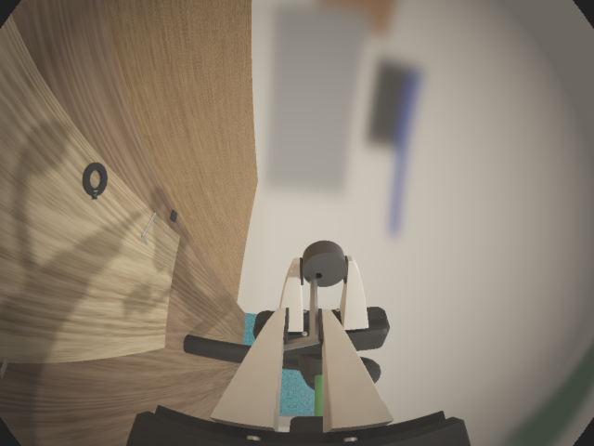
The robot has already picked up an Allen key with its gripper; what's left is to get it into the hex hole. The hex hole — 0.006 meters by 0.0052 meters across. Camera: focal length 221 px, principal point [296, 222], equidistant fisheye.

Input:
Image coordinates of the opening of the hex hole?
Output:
[318, 275]
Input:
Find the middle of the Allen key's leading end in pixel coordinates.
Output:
[313, 281]
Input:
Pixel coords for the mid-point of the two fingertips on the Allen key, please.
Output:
[303, 312]
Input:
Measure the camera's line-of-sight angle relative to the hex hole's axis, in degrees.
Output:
42 deg
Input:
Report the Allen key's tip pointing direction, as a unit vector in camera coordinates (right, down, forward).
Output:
[0.05, -0.34, 0.94]
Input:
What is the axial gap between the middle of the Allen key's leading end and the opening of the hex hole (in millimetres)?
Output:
2.9 mm
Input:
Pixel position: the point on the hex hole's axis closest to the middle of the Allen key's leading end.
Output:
[318, 278]
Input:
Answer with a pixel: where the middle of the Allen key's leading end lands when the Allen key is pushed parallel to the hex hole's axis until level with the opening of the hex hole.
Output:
[313, 278]
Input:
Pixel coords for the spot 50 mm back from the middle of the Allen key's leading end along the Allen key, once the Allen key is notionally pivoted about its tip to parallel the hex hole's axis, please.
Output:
[315, 340]
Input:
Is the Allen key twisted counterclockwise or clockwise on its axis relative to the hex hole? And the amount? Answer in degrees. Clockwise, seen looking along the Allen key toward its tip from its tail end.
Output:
Unclear from this view: somewhere between 13 deg clockwise and 28 deg counterclockwise. I'd look again from closer, or from another side.
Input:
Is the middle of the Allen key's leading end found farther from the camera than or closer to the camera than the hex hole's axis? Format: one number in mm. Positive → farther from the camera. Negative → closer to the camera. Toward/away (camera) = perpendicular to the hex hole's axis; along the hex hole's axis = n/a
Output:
2.6
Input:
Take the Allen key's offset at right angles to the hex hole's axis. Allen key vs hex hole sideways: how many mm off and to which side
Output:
3.9 mm, left
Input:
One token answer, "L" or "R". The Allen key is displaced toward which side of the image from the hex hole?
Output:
L
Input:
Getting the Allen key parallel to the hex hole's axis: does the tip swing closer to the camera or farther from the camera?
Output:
Closer
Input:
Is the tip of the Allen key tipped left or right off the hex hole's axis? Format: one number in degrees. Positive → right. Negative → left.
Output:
1
